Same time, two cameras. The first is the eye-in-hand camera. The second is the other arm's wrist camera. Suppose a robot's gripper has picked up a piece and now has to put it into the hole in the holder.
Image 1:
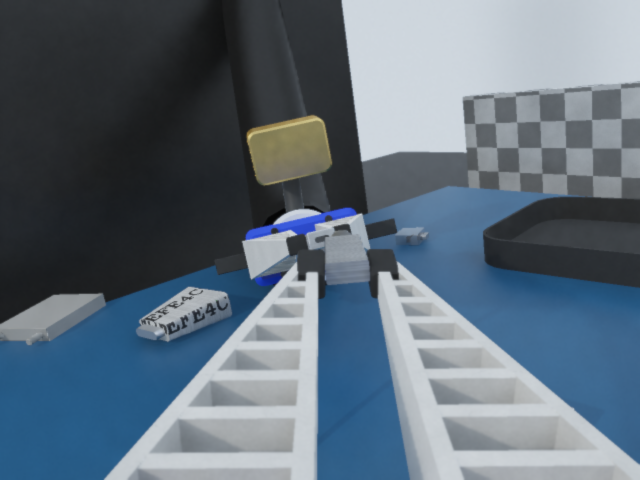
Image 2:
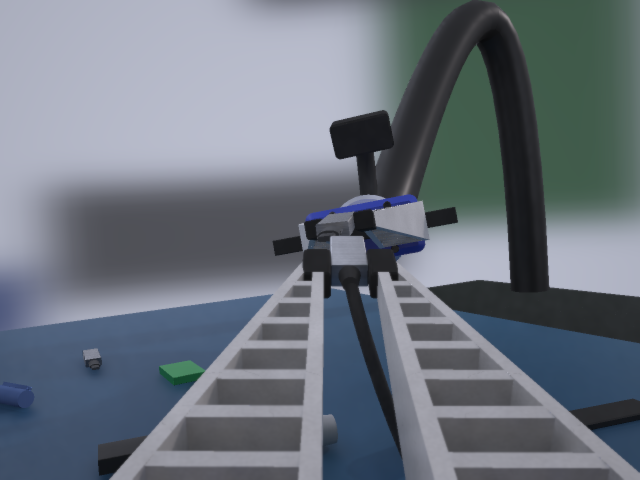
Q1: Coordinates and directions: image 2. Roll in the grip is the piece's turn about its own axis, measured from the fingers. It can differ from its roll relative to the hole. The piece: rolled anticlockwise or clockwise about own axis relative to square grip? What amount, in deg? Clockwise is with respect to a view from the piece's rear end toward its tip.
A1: 5° anticlockwise
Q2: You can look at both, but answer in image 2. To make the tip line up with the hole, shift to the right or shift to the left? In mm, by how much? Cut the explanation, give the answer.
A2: 6.9 mm right
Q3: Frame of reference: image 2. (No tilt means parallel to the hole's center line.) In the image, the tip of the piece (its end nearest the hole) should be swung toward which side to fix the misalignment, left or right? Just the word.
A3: right
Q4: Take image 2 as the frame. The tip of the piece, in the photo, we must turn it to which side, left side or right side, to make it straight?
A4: right
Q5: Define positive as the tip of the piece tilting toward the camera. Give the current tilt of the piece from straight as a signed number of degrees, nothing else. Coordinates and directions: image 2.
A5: 12
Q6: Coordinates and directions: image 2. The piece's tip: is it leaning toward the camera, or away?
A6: toward
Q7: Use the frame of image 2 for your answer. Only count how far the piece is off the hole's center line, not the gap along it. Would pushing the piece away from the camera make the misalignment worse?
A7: No
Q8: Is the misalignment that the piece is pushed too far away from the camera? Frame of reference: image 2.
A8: No
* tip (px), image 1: (340, 232)
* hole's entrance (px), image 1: (322, 238)
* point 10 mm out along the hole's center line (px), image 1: (324, 237)
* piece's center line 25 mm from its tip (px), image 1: (343, 246)
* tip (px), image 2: (325, 238)
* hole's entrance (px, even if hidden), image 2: (346, 245)
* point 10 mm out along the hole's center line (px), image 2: (345, 235)
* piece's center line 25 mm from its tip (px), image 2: (333, 229)
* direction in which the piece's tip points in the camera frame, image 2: [-0.14, 0.14, -0.98]
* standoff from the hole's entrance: 5.3 mm
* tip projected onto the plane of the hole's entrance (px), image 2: (325, 244)
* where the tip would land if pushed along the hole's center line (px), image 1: (339, 233)
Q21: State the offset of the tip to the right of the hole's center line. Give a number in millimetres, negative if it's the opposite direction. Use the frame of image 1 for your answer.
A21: 6.6
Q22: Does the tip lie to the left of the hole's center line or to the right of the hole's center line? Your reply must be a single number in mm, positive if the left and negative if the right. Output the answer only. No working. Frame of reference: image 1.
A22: -6.6
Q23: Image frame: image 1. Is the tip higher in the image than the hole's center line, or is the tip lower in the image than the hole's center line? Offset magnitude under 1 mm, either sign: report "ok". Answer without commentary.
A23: higher
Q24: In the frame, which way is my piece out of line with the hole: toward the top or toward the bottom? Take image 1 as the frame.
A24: top
